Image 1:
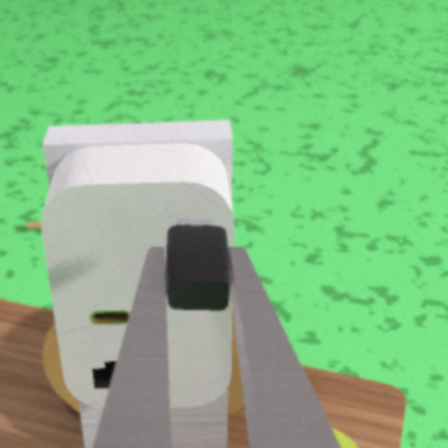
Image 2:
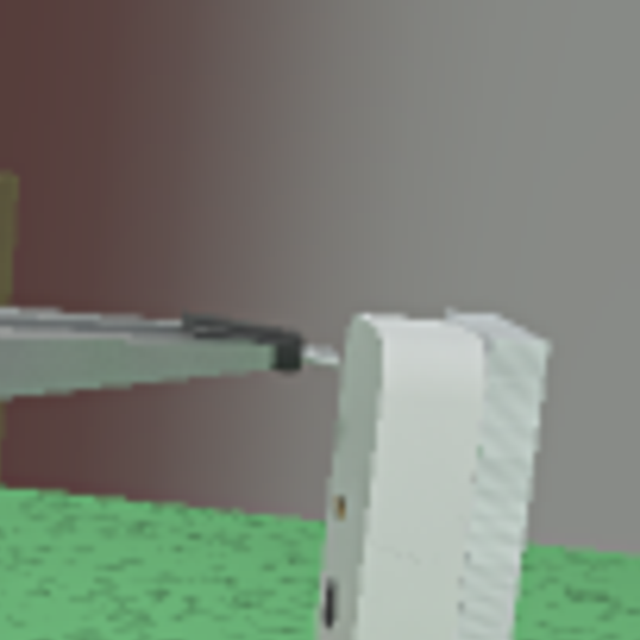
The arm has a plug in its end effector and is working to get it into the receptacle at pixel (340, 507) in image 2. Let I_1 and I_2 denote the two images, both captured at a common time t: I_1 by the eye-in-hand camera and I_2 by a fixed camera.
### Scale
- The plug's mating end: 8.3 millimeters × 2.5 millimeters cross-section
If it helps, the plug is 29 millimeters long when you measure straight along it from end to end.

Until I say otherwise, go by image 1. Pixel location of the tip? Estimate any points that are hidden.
(196, 223)
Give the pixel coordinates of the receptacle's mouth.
(110, 317)
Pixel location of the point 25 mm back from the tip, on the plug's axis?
(198, 285)
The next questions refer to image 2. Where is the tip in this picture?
(336, 360)
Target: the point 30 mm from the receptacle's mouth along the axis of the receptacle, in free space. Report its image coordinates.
(185, 496)
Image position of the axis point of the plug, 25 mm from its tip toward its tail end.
(201, 335)
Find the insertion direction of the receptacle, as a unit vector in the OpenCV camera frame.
[0.99, 0.04, 0.16]
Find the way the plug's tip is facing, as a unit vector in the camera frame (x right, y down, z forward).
[0.98, 0.14, 0.17]
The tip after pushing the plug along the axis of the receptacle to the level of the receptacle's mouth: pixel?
(375, 363)
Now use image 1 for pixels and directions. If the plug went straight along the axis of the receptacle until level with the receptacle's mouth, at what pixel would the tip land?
(194, 206)
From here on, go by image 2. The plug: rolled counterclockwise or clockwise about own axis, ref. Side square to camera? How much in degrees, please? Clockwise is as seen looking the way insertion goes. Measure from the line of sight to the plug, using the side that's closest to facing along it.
Unclear from this view: probably between 62 degrees clockwise and 0 degrees. I'd look again from closer, or from another side.
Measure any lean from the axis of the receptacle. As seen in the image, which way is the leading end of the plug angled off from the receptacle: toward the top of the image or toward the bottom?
bottom
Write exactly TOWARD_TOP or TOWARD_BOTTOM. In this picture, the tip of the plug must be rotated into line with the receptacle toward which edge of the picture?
TOWARD_TOP
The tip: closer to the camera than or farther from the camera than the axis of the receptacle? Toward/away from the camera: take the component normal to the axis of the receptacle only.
closer
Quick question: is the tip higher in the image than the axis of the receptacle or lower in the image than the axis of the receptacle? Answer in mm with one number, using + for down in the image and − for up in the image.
-26.8
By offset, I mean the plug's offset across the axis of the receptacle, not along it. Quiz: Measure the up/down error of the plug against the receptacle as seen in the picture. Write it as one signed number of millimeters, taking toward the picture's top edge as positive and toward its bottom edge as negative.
+26.8 mm
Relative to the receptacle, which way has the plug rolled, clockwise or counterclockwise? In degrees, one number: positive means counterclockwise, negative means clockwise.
-3
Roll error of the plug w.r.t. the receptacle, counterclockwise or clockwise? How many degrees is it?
clockwise, 3 degrees
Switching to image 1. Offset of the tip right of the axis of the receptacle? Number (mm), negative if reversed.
18.3
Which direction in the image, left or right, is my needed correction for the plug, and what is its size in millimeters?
Left, 18.3 mm
